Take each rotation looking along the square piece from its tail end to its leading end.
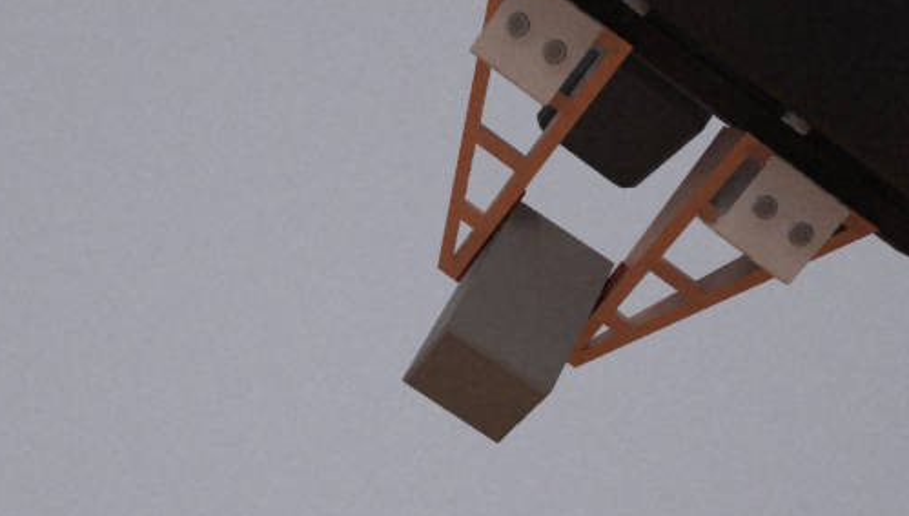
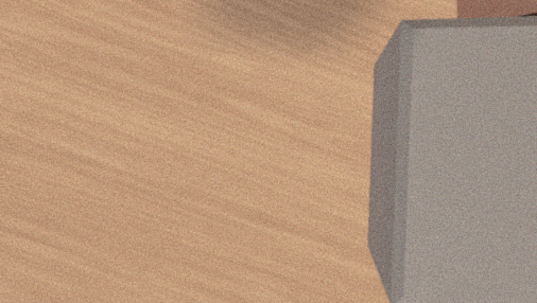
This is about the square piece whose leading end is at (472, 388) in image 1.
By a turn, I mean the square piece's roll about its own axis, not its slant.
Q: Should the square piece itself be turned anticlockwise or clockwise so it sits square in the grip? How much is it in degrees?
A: anticlockwise, 2 degrees
